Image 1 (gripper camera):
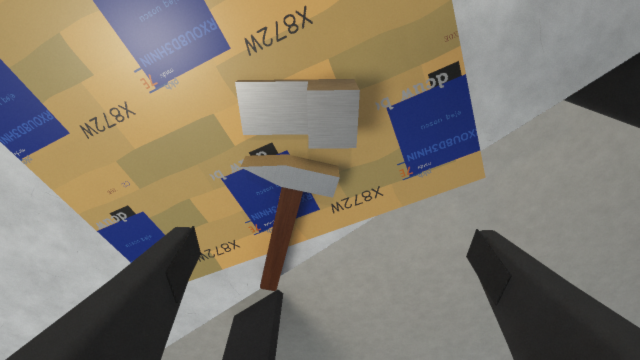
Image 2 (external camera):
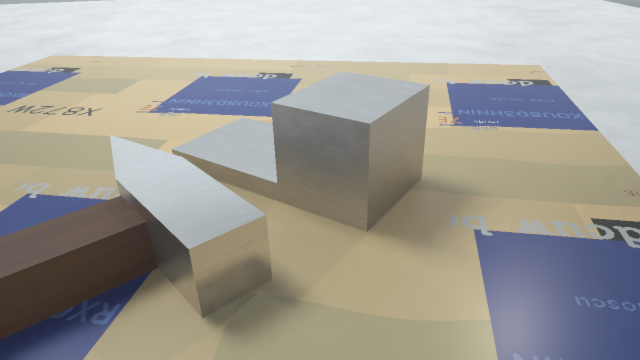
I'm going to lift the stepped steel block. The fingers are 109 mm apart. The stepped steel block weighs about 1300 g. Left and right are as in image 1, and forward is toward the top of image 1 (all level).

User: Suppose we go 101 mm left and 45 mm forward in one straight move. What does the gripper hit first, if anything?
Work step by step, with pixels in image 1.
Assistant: Path of the gripper's tip: [335, 241] to [21, 135]
Height above the table: 225 mm to 225 mm
Nothing is in the way.
Answer: Nothing
